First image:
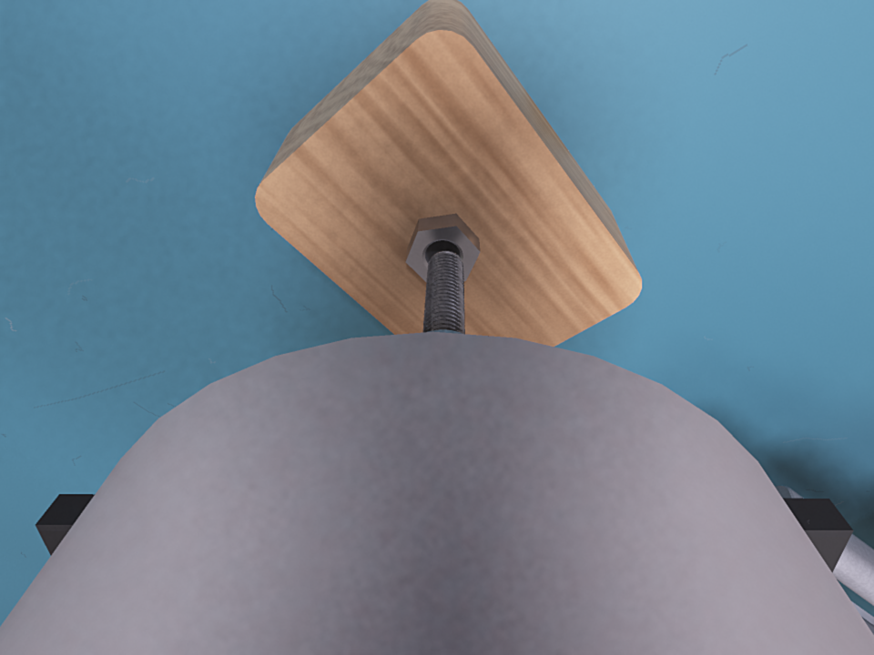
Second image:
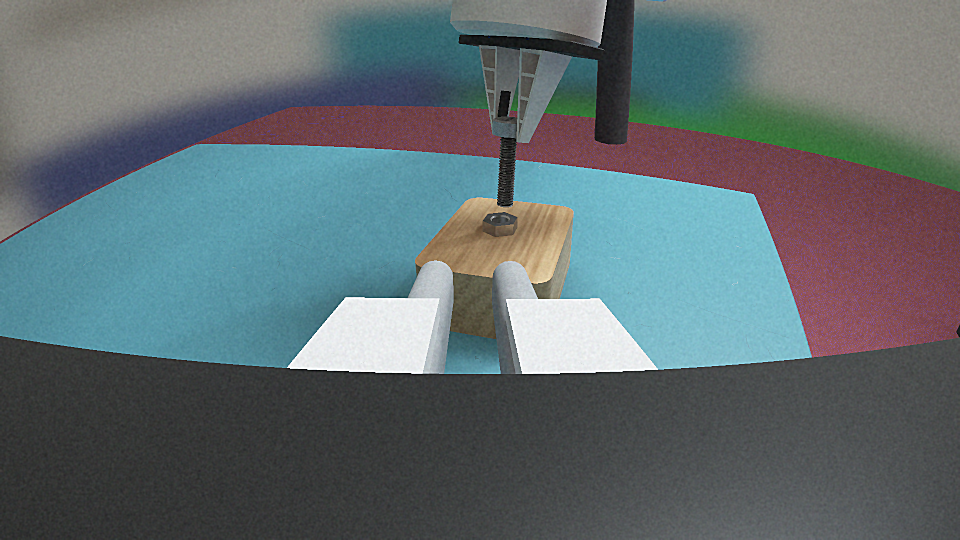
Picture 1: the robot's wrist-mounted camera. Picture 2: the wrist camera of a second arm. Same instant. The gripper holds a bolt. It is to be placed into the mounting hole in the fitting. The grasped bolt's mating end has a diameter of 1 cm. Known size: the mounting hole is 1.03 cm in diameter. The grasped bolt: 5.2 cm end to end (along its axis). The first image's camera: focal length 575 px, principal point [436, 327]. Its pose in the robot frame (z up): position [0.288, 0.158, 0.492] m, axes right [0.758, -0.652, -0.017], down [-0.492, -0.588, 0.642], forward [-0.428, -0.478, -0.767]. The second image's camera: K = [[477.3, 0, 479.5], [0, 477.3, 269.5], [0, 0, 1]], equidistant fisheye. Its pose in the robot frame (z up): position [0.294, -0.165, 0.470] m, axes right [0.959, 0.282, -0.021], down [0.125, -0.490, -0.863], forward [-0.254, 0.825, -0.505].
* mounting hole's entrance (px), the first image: [442, 257]
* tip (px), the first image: [445, 266]
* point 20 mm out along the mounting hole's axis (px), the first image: [441, 298]
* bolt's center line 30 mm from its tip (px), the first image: [444, 330]
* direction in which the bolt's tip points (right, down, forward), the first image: [0.03, -0.58, 0.81]
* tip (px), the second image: [504, 204]
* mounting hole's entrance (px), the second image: [500, 218]
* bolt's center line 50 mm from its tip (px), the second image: [509, 122]
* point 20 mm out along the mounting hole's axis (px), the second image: [500, 187]
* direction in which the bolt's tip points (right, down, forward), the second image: [-0.04, 0.89, 0.46]
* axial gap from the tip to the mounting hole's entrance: 8.8 mm
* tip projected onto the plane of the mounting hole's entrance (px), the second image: [504, 218]
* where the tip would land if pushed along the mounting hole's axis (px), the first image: [445, 248]

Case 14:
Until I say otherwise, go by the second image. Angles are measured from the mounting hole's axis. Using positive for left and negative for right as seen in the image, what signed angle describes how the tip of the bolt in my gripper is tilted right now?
3°

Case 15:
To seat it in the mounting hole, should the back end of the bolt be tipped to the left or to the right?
left

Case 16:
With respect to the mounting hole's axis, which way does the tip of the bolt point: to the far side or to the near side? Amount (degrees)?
near side, 3°

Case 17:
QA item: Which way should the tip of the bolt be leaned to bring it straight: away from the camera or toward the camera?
The tip should be leaned 3° away from the camera.

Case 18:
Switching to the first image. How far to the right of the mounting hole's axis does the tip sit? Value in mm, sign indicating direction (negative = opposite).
+0.9

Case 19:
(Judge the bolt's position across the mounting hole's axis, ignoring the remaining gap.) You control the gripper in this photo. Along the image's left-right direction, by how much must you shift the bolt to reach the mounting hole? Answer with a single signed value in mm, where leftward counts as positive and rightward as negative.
+0.9 mm
